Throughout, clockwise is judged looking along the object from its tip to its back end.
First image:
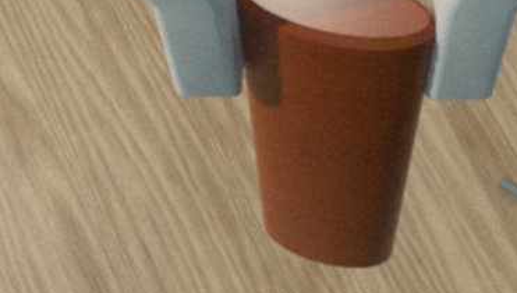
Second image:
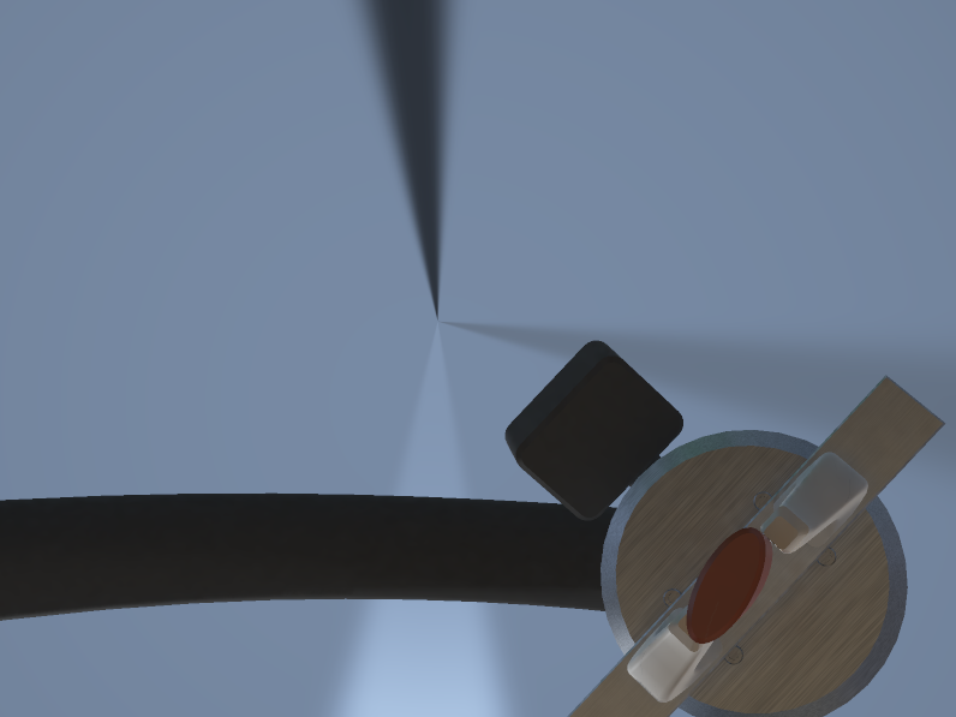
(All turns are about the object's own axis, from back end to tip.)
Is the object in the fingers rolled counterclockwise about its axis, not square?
Yes
